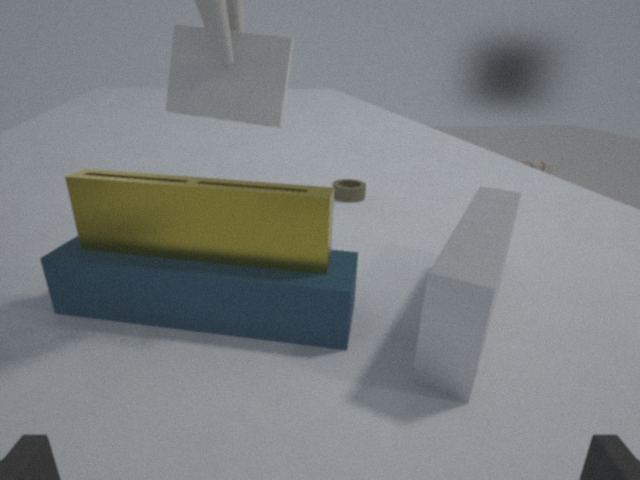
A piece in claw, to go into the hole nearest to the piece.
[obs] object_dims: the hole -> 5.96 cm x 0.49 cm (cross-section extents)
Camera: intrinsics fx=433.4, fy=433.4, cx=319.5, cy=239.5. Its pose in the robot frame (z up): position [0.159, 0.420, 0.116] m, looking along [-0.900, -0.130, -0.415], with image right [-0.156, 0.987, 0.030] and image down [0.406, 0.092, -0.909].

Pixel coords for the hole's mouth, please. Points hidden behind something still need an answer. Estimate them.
(251, 186)
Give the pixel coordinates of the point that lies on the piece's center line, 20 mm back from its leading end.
(228, 77)
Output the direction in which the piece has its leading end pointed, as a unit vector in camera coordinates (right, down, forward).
[-0.15, 0.98, 0.13]
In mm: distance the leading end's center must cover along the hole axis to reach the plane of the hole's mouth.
34.6 mm
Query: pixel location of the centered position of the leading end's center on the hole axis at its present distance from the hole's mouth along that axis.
(249, 119)
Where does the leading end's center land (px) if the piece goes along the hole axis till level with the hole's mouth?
(227, 187)
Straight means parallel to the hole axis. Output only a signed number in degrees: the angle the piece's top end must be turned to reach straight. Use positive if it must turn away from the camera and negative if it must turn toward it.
-15
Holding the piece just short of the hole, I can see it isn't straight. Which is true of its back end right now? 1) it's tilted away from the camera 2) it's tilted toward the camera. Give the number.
1
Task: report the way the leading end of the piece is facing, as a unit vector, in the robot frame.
[0.31, -0.08, -0.95]
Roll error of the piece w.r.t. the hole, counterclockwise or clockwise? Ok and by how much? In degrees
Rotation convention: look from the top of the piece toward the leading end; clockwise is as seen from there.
2 degrees clockwise
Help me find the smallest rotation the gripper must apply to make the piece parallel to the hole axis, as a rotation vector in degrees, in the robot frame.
[5, 18, 0]
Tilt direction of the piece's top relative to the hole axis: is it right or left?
right
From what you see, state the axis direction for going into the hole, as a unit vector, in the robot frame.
[0.00, 0.00, -1.00]
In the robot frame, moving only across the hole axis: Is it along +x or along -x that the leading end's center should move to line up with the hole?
-x
